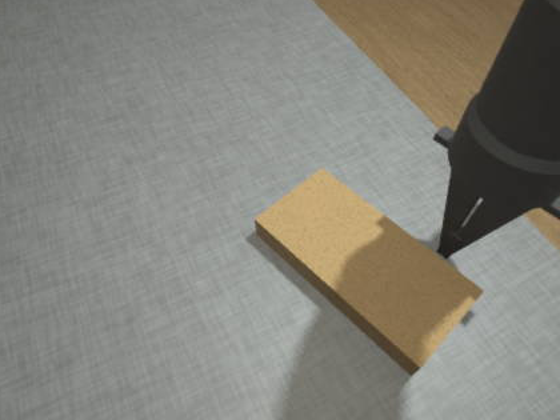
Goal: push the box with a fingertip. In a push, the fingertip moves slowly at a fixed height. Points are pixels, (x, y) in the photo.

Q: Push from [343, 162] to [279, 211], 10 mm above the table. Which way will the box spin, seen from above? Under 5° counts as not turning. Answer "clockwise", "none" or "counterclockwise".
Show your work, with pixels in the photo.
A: In the photo, it goes mostly left.
The center of mass is at [361, 260].
The push's line passes above the center of mass.
Pushing left, above the center of mass, turns it counterclockwise.
Answer: counterclockwise
